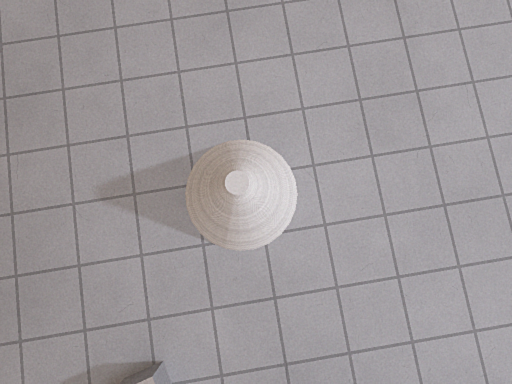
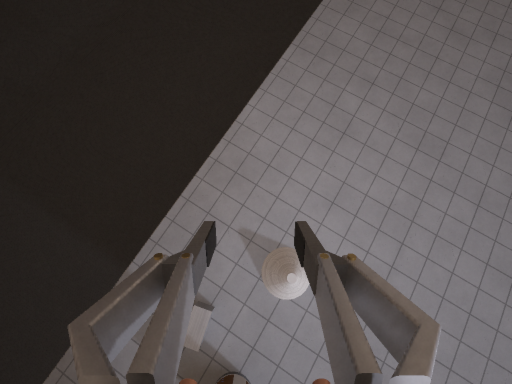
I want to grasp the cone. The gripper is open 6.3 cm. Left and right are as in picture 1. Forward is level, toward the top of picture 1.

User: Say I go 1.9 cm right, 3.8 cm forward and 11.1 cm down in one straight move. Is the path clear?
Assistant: Yes.
